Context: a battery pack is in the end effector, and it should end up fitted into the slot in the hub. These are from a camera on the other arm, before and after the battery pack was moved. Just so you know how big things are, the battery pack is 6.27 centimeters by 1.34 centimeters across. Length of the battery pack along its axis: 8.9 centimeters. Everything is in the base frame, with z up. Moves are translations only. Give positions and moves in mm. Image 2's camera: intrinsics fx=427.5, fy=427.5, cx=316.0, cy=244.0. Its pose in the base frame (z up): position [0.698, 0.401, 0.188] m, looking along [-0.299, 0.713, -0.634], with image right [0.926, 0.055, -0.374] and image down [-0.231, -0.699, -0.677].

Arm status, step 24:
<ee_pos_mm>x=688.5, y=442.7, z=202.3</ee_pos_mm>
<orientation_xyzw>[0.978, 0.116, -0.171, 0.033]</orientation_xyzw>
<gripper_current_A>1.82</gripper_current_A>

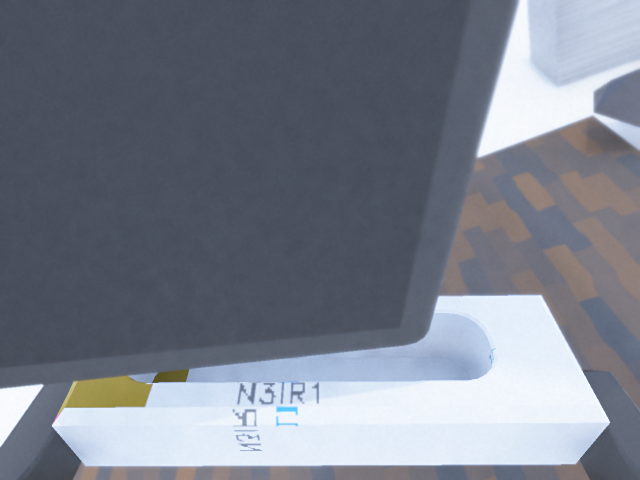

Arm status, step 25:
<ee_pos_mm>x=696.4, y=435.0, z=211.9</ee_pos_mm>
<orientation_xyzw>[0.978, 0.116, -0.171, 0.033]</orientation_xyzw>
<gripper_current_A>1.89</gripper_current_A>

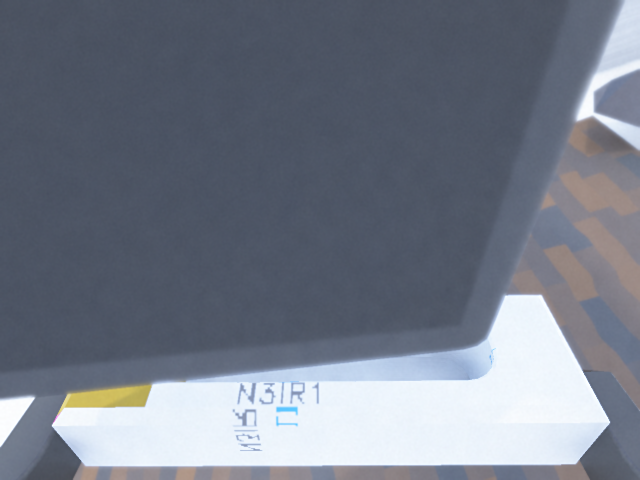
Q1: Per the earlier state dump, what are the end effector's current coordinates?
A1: x=696.4, y=435.0, z=211.9
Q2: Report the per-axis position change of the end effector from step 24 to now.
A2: x=7.9, y=-7.7, z=9.6
